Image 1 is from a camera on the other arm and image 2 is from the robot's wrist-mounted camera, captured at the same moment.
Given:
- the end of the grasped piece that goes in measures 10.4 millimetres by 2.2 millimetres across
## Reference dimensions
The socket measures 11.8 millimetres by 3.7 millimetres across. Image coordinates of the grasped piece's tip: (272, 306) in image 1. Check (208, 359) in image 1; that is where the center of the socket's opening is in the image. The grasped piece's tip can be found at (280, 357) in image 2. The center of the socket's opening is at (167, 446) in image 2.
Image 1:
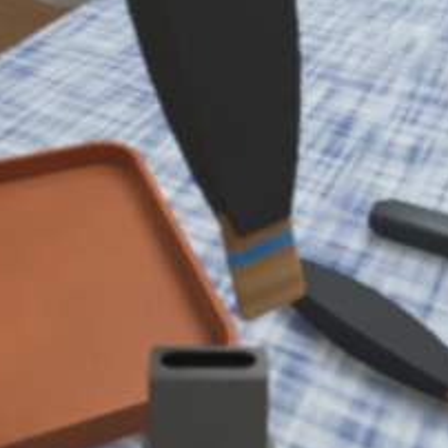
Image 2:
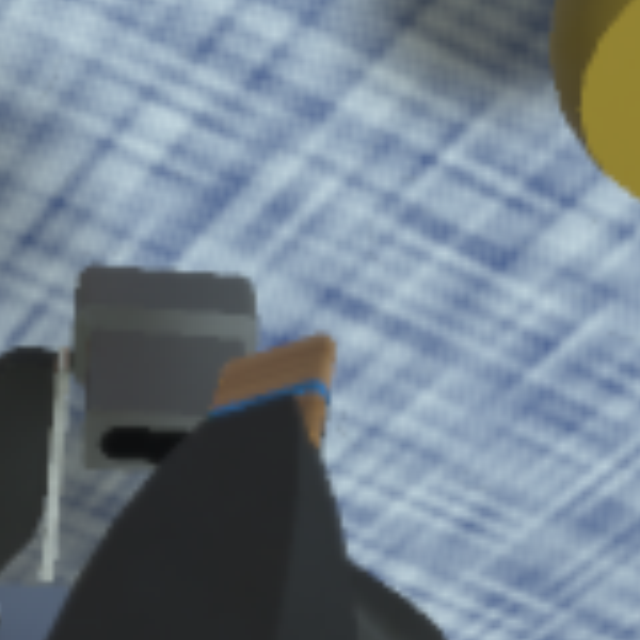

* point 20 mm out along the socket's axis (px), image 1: (208, 207)
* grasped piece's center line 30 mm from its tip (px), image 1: (229, 91)
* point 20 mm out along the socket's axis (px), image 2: (171, 601)
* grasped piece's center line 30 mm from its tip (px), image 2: (228, 568)
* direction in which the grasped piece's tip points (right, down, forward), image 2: [0.18, -0.36, 0.92]
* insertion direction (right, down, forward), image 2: [-0.01, -0.43, 0.90]
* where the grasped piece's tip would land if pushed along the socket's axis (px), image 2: (279, 351)
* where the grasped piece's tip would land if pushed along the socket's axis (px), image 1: (272, 312)
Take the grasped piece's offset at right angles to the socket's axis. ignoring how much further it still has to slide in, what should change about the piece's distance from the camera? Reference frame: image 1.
make it closer
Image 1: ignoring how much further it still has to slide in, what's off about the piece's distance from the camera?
it's too far
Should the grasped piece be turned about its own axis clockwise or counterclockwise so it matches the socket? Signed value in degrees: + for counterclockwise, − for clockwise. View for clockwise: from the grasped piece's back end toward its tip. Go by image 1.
-29.8
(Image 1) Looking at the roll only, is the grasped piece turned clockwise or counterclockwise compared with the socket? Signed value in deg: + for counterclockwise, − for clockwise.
29.8
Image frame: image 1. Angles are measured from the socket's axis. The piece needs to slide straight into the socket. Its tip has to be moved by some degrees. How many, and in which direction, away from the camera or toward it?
2.2 degrees, away from the camera.
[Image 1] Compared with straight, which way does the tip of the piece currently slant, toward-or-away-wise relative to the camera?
Toward the camera
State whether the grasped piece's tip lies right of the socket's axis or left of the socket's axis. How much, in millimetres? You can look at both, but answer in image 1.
right, 8.0 mm
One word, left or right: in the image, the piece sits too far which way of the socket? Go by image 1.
right
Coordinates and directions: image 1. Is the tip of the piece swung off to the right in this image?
Yes.
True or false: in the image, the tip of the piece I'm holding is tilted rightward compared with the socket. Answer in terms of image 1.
True
